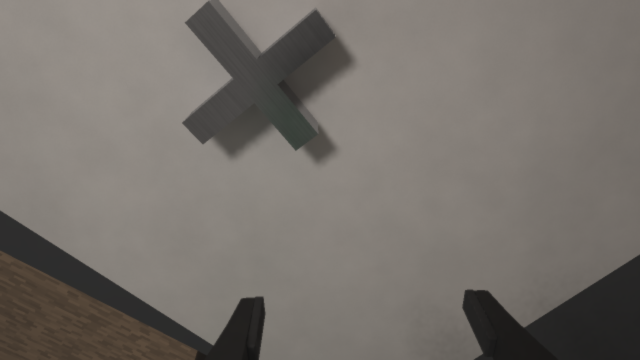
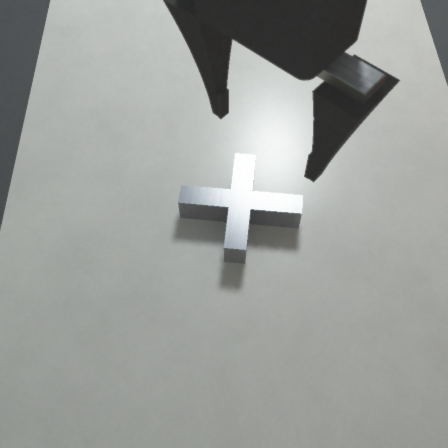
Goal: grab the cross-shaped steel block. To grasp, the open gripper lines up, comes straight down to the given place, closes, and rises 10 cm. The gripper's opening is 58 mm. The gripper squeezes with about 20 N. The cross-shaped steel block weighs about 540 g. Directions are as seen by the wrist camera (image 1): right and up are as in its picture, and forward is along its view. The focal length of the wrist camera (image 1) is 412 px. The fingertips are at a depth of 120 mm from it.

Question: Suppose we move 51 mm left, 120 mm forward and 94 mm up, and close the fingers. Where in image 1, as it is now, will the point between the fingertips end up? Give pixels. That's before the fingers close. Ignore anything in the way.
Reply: (254, 80)

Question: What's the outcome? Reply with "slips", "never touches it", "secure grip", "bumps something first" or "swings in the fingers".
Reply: secure grip

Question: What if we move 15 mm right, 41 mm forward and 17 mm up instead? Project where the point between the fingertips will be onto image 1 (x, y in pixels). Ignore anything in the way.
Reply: (390, 226)

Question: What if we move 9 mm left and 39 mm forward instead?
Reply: (328, 270)

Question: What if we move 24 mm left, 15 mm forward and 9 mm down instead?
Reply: (285, 316)

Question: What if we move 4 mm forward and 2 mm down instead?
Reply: (362, 304)

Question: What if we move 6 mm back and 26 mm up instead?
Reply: (366, 213)

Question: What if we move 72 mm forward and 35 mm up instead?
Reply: (347, 180)

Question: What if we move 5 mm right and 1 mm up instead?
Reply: (381, 299)

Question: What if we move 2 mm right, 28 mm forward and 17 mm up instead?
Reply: (361, 231)
